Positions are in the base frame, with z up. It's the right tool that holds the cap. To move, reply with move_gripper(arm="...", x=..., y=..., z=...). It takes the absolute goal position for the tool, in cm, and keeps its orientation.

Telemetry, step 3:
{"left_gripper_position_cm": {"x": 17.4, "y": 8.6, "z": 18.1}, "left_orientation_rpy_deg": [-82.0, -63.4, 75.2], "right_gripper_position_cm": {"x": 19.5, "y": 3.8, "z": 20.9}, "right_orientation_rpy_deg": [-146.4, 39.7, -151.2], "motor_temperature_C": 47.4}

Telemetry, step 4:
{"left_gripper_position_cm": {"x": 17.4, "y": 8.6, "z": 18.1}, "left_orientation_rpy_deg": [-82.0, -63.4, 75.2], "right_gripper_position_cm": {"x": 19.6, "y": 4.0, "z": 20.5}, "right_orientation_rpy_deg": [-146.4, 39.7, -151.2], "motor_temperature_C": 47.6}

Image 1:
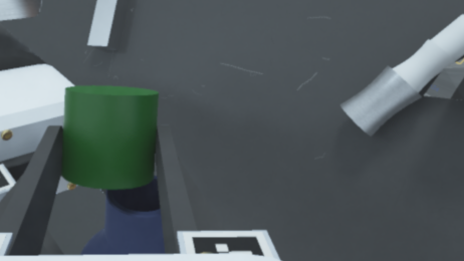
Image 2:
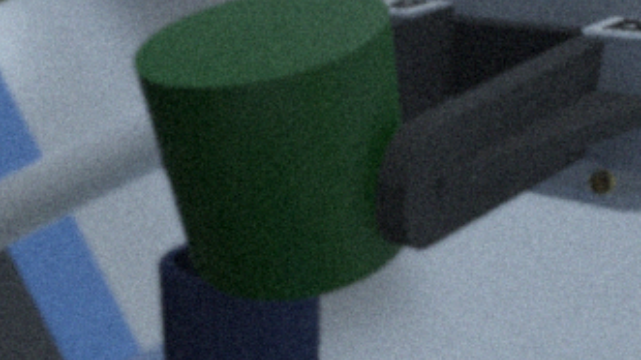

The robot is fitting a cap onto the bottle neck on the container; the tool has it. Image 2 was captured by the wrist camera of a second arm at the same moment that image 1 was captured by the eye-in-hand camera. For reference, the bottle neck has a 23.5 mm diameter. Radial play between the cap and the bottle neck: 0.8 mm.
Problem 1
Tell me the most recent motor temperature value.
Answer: 47.6 C

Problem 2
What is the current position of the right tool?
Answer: {"x": 19.6, "y": 4.0, "z": 20.5}
